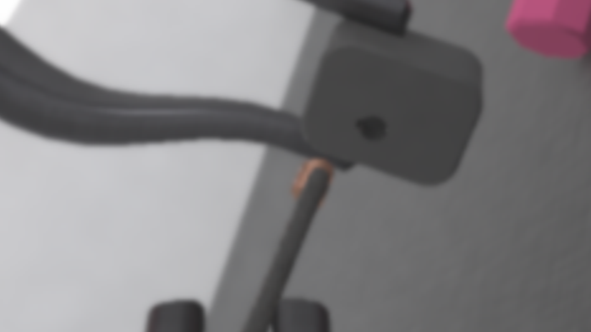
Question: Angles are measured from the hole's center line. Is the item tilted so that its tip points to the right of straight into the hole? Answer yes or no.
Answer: yes
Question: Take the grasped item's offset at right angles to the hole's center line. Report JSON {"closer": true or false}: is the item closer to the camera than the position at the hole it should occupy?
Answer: {"closer": true}
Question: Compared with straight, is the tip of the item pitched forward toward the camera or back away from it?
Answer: The tip is pitched forward toward the camera.
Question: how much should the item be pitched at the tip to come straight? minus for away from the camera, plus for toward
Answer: -3°
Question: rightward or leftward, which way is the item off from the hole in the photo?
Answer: leftward
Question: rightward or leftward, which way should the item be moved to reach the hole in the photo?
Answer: rightward
